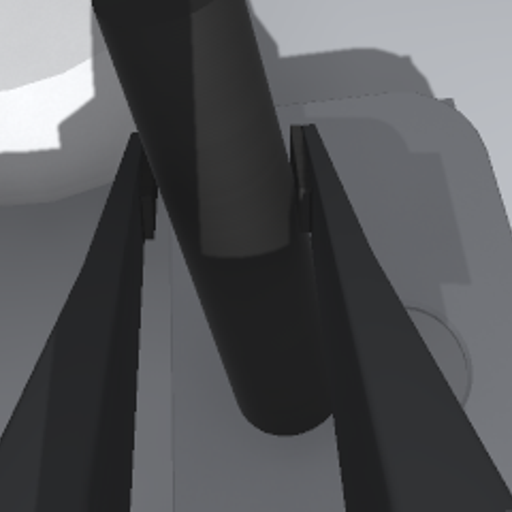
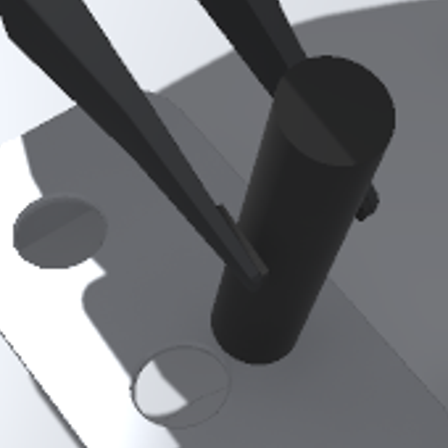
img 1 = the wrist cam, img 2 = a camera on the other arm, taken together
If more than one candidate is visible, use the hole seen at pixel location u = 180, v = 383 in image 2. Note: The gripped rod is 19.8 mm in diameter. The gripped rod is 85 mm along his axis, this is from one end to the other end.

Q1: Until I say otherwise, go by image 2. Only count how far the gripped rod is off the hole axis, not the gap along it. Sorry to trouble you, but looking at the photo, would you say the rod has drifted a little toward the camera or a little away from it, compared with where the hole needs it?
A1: away
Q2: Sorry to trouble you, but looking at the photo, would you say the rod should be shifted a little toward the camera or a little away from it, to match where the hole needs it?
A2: toward
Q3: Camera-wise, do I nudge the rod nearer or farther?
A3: nearer
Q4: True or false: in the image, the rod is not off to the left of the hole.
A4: True
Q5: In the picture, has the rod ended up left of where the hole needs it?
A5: No
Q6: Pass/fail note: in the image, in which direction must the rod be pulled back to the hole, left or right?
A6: Left
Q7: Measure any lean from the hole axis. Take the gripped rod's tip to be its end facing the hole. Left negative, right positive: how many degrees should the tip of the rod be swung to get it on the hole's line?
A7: 12°
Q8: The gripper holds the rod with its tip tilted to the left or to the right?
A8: The tip is tilted to the left.
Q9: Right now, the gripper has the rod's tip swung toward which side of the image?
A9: Left
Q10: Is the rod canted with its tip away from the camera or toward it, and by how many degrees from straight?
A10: Tip away from the camera, 12°
